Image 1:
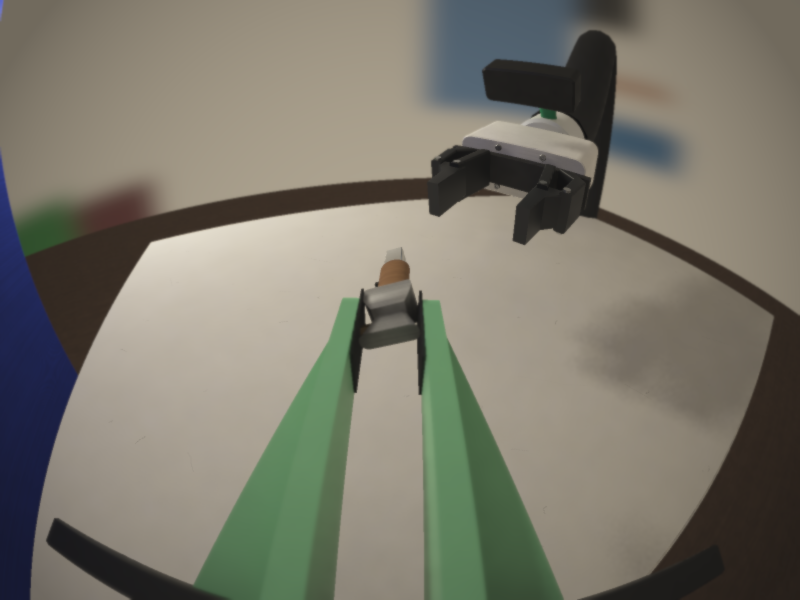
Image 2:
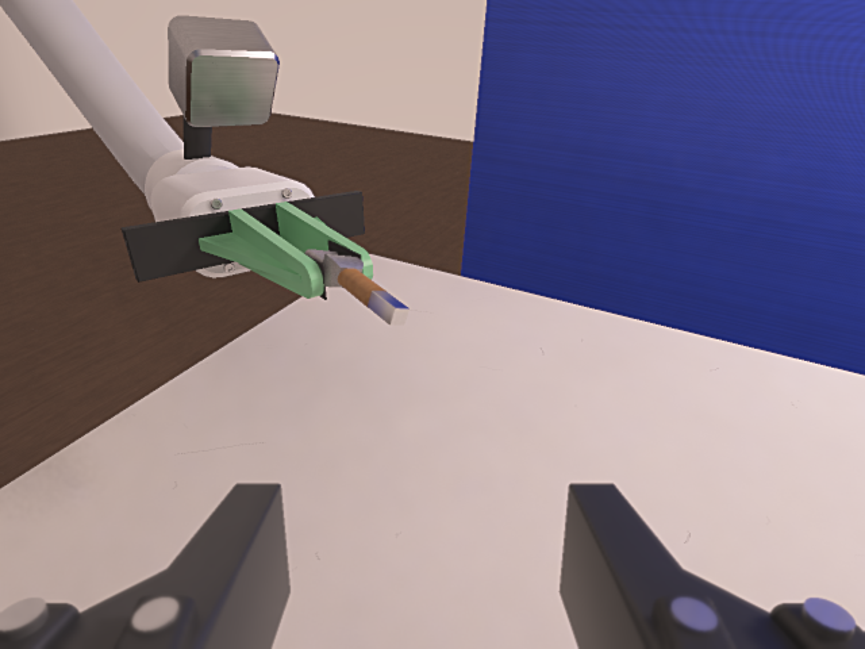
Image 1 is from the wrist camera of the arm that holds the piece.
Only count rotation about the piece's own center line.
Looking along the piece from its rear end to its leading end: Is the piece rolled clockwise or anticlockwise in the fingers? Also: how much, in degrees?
17 deg anticlockwise
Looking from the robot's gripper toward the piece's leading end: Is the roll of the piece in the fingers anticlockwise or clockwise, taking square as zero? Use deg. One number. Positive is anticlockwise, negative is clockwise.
+17
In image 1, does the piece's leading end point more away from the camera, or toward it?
Away
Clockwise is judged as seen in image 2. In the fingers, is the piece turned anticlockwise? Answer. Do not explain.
No
